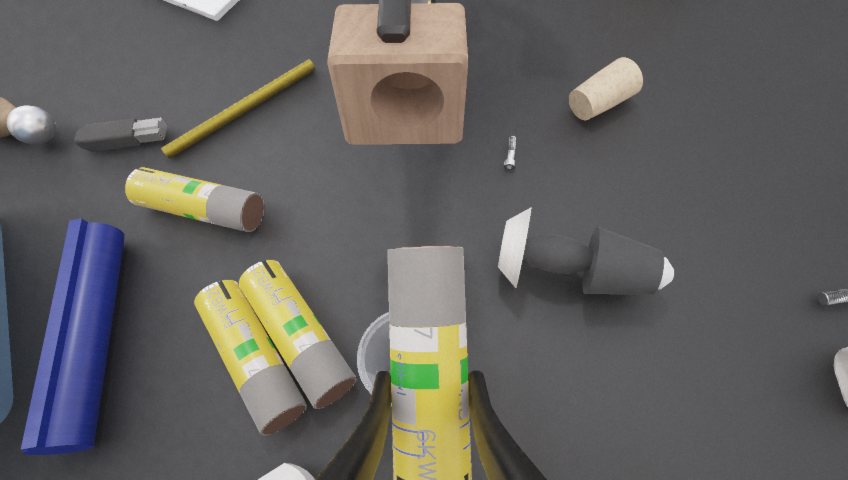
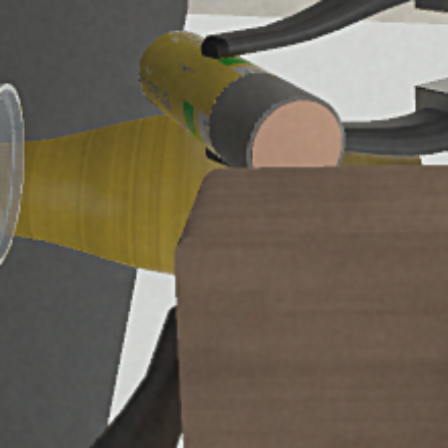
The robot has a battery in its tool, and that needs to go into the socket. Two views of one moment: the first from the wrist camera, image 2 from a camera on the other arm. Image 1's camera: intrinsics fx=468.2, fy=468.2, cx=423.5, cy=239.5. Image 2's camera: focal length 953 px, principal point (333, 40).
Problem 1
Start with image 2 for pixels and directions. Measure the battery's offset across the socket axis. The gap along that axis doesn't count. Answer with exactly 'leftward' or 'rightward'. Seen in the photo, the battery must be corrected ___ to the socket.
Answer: rightward

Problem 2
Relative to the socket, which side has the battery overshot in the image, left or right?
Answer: Left

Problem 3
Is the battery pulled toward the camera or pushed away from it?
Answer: pulled

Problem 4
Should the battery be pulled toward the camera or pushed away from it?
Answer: pushed

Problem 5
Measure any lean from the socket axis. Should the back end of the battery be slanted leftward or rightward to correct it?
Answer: It should be slanted rightward.
